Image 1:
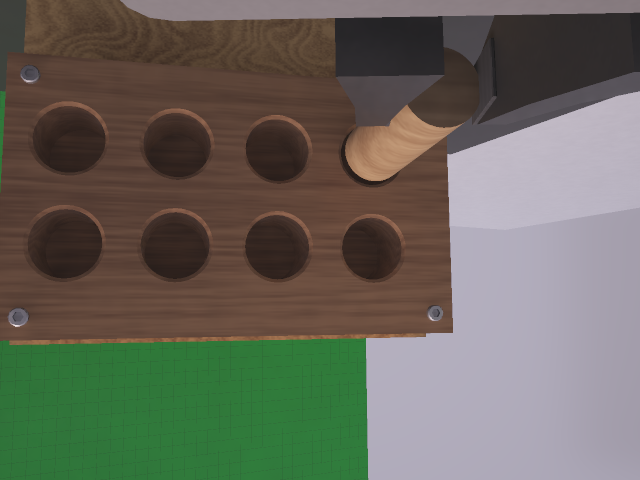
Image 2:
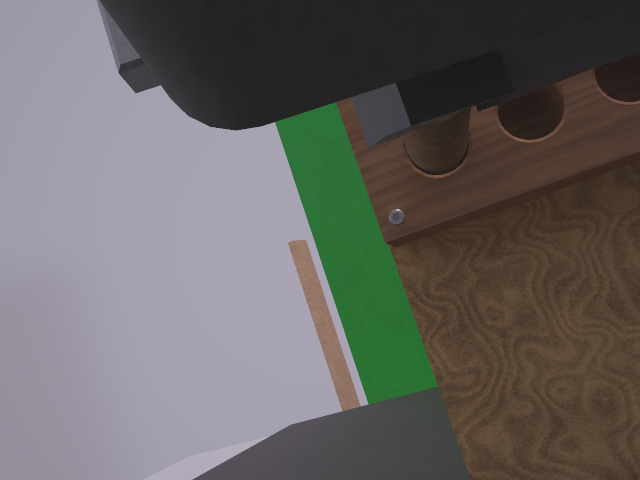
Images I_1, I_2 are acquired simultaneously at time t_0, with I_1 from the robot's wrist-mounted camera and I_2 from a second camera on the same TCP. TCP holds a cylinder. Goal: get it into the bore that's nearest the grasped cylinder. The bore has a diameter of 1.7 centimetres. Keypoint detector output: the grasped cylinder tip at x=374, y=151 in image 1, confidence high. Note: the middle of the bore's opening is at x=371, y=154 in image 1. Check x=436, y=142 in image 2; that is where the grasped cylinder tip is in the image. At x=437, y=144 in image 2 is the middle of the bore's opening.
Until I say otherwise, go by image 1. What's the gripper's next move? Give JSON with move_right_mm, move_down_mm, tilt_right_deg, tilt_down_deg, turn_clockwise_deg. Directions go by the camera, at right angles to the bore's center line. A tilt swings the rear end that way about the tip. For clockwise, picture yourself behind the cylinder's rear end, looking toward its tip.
{"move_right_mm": 0.0, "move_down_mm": 0.0, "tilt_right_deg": 3, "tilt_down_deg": 0, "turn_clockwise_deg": 0}
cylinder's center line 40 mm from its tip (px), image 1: x=425, y=102
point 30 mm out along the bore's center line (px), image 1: x=412, y=121
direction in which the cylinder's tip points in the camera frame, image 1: [-0.18, 0.12, 0.98]
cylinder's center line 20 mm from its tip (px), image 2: x=434, y=122
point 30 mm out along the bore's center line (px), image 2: x=428, y=115
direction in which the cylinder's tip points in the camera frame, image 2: [0.21, 0.08, 0.97]
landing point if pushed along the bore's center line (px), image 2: x=437, y=144
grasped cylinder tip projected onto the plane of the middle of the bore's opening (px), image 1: x=371, y=154
